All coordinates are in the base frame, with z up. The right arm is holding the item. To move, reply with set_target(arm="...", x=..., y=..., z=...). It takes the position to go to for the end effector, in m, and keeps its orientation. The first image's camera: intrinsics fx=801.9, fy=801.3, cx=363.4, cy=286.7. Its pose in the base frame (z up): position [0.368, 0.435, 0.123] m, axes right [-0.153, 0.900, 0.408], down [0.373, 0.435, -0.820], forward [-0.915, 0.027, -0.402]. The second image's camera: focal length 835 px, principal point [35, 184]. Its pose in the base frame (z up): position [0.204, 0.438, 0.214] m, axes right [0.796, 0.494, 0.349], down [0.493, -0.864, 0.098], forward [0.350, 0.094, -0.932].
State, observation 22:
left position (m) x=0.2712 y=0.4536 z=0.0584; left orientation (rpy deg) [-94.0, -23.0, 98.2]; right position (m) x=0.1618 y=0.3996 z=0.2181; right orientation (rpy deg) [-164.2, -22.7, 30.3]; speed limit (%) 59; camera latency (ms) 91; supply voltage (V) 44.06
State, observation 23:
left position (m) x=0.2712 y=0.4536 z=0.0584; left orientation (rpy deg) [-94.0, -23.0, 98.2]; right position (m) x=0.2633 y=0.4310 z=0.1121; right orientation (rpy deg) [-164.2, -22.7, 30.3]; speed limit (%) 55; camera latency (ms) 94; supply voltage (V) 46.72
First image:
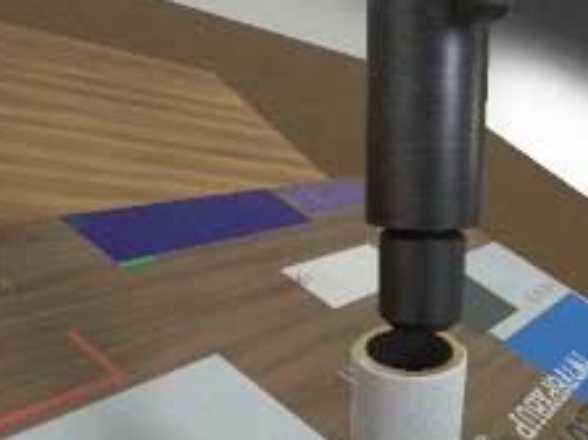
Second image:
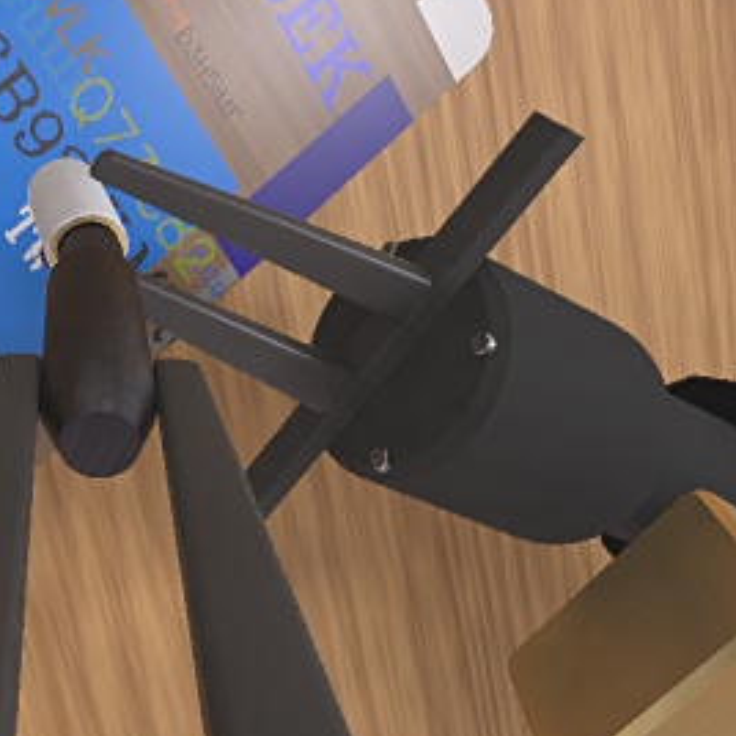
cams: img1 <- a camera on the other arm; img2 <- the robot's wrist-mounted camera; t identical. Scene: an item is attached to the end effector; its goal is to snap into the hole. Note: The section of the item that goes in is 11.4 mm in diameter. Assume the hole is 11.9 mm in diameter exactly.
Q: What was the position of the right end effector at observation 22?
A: x=0.1618 y=0.3996 z=0.2181
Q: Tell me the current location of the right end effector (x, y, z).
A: x=0.2633 y=0.4310 z=0.1121
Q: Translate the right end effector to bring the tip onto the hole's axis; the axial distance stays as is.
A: set_target(arm="right", x=0.2643, y=0.4299, z=0.1116)
